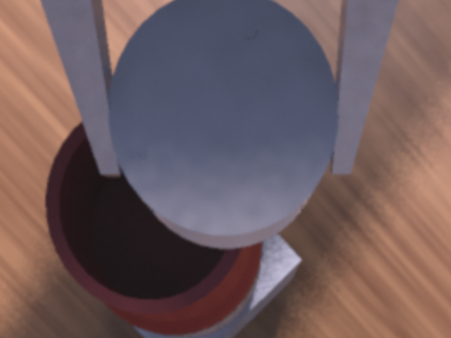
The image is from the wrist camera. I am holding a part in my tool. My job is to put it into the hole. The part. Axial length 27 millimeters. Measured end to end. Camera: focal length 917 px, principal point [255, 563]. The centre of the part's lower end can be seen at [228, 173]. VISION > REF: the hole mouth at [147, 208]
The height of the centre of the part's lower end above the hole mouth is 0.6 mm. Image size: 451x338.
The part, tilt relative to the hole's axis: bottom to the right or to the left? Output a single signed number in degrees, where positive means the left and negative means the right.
1
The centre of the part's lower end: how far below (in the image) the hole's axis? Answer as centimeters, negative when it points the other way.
-0.45
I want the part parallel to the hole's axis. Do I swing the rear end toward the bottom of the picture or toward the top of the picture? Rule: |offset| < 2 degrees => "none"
Down
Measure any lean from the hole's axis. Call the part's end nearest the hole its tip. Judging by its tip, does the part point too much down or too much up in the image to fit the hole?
down
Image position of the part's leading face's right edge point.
[294, 173]
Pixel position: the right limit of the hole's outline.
[235, 208]
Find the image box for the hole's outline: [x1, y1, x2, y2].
[59, 113, 234, 299]
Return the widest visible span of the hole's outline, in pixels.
187 px
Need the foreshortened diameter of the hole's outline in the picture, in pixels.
174 px
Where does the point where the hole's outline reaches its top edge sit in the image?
[144, 112]
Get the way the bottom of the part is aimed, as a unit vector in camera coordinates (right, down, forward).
[-0.01, -0.17, 0.99]
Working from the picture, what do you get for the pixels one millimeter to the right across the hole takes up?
7.0
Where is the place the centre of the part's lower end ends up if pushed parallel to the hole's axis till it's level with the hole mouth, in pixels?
[228, 174]
